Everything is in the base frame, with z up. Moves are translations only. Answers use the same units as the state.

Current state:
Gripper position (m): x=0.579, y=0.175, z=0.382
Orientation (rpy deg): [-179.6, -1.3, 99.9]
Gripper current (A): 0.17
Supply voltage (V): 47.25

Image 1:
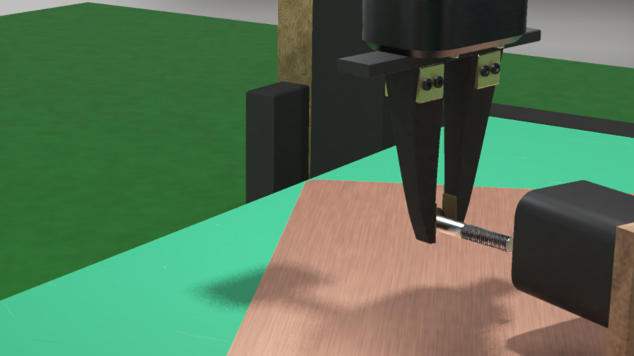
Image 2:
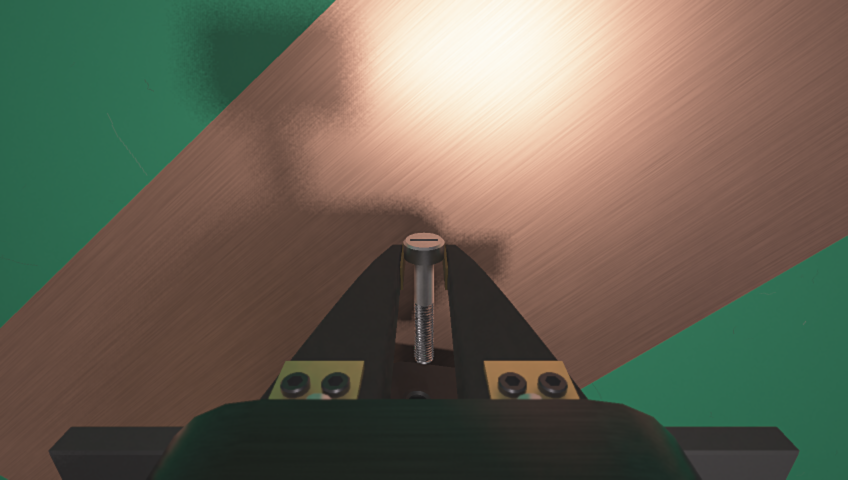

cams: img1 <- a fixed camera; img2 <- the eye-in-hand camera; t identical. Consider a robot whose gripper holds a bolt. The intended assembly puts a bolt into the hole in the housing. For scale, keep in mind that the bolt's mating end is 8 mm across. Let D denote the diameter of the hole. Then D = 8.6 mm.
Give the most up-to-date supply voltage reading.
47.25 V
